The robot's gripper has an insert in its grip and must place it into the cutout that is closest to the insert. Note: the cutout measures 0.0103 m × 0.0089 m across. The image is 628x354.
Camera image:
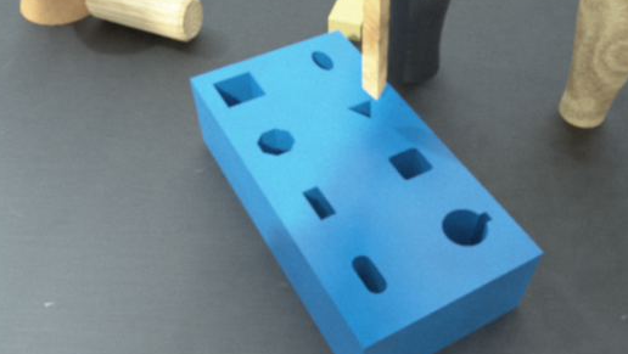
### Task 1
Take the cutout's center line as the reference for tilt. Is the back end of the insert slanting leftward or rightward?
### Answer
It slants leftward.

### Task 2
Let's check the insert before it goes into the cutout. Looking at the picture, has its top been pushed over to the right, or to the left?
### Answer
Left

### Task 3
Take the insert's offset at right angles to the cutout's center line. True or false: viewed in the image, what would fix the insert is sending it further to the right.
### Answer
False

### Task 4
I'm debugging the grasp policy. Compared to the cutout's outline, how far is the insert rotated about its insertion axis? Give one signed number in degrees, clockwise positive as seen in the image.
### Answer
23.7°

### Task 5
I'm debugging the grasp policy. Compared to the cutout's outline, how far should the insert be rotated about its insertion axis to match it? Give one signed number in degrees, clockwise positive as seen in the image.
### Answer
-23.7°

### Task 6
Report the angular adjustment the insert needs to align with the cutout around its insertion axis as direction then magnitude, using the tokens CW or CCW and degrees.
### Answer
CCW 23.7

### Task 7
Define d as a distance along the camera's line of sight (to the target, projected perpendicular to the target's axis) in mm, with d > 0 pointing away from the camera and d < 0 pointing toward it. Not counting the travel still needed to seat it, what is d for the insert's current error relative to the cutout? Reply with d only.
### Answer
-5.3

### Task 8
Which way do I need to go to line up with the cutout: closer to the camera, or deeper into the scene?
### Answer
Deeper into the scene.

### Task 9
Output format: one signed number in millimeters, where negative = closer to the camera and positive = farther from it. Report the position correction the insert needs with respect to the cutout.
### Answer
5.3
